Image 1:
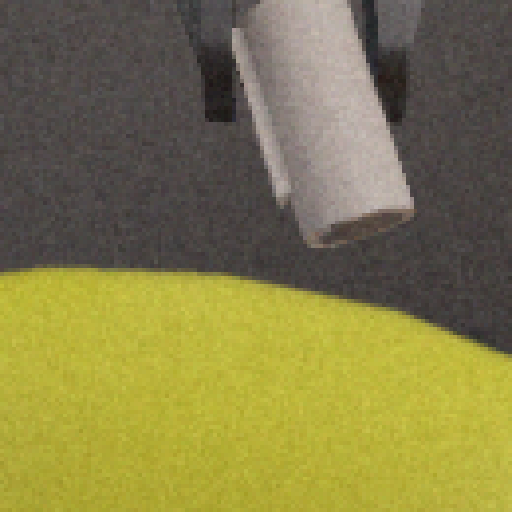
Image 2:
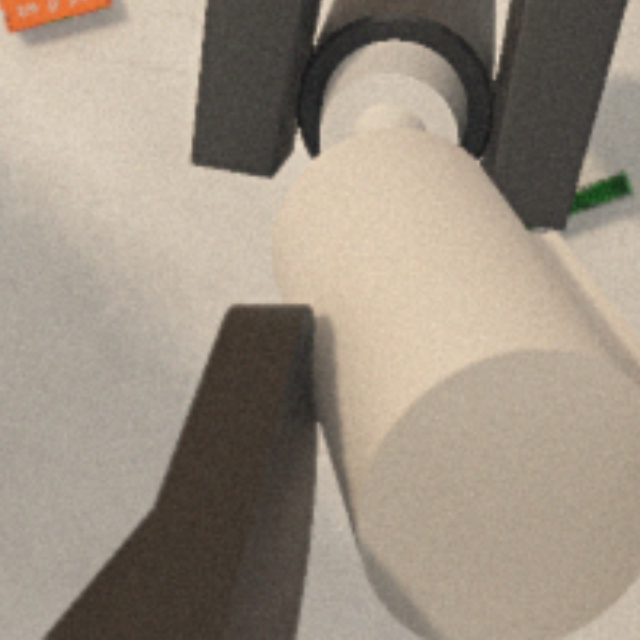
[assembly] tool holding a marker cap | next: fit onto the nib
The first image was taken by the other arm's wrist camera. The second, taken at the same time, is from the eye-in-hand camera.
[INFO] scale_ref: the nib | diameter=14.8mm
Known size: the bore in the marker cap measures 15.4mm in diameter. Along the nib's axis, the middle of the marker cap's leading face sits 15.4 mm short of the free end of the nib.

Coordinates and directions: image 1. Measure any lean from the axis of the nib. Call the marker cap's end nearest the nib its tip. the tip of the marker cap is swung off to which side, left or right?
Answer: right
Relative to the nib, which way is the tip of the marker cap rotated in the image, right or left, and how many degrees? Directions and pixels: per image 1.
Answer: Right, 15.2 degrees
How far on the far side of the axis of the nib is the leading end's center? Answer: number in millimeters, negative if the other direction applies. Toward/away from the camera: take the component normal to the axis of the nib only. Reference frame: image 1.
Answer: 0.8
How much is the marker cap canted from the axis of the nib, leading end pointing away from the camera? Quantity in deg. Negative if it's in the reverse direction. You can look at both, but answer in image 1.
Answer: 1.1
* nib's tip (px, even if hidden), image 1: (372, 318)
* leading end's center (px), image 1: (360, 228)
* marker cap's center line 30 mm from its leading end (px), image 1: (308, 63)
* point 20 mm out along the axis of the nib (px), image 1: (368, 200)
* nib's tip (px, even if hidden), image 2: (384, 162)
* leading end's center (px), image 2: (387, 238)
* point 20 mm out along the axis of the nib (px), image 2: (366, 249)
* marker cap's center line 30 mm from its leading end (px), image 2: (479, 423)
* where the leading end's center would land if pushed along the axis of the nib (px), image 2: (399, 172)
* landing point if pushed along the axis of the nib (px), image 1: (363, 319)
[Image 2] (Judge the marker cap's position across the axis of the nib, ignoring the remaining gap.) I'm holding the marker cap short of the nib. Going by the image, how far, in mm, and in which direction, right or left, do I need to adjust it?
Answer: 1.5 mm, left
